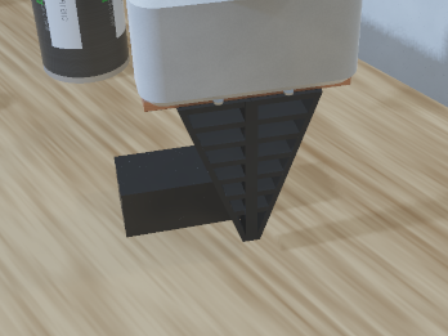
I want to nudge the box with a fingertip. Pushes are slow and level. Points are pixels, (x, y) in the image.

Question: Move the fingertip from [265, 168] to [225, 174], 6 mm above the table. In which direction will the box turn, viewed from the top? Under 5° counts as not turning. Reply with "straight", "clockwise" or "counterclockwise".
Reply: counterclockwise
